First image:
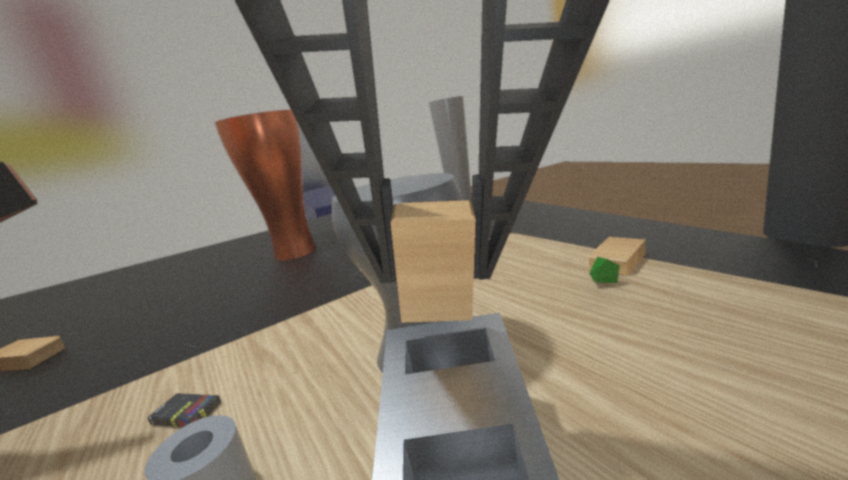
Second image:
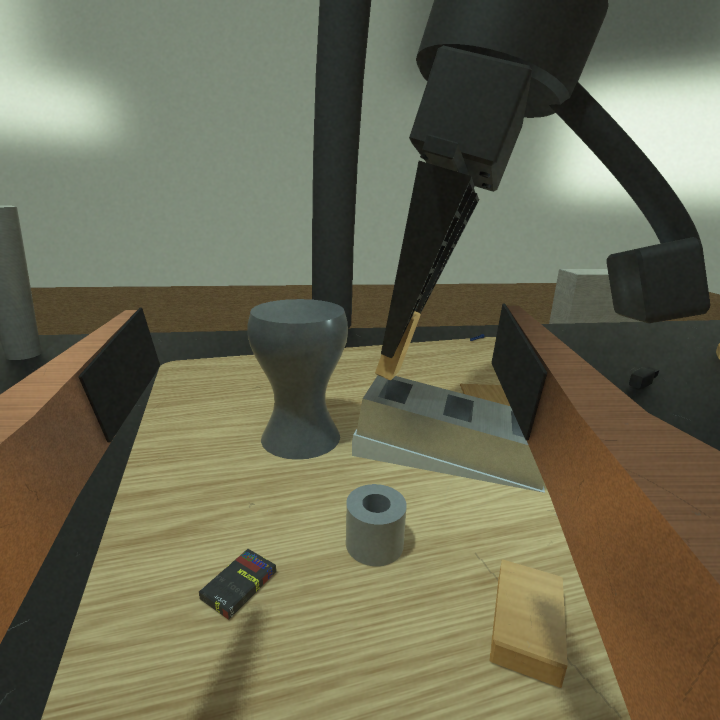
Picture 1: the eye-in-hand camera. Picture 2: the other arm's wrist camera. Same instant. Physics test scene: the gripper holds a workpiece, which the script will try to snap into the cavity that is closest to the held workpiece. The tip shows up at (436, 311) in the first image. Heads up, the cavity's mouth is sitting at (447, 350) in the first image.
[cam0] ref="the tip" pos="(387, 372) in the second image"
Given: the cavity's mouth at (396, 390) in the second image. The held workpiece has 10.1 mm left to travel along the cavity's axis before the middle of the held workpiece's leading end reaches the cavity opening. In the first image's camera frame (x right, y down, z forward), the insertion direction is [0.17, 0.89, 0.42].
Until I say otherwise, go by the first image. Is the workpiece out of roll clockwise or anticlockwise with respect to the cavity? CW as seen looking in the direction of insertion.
Clockwise
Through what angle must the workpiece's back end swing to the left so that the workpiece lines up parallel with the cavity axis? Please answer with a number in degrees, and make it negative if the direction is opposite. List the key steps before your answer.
Tip at (436, 311)
30 mm back along its center line: (433, 232)
If it were straight, that would be at (420, 227)
The difference has a component of 12.0 px to the right
At about 3.5 px/mm, that's 12.0 / 3.5 = 3.4 mm
Its back end leans asin(3.4 / 30) = 7° that way, so its tip points to the left
=> 7
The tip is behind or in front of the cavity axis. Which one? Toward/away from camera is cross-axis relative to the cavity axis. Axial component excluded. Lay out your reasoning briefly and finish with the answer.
The first image: tip at (436, 311), cavity at (447, 350)
The second image: tip at (387, 372), cavity at (396, 390)
Let g be the gap along the axis, d the offset away from the first image's camera, and s the offset to the right in the first image
s ≈ -1.2 mm
In the first image it looks 12.3 mm out along the axis: 0.75 g + 0.66 d = 12.3
In the second image it looks -7.1 mm across the axis (right is positive): -1.0 d + 0.07 s = -7.1
Solving: g = 10.2 mm, d = 7.0 mm
=> Behind
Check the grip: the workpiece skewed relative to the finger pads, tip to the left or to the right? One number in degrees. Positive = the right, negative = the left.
0
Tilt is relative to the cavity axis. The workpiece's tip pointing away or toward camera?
away
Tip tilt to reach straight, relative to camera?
8° toward the camera.
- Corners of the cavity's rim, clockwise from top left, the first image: (405, 340), (485, 327), (495, 360), (404, 374)
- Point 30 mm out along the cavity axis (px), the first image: (432, 268)
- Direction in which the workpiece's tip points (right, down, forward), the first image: [0.05, 0.84, 0.53]
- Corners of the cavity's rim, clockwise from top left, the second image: (388, 378), (413, 384), (404, 404), (377, 396)
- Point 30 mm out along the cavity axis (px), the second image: (406, 343)
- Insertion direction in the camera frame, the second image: [-0.15, 0.91, 0.38]
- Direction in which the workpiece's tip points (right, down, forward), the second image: [-0.30, 0.91, 0.30]
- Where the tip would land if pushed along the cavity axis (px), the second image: (384, 388)
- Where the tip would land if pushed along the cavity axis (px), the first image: (441, 336)
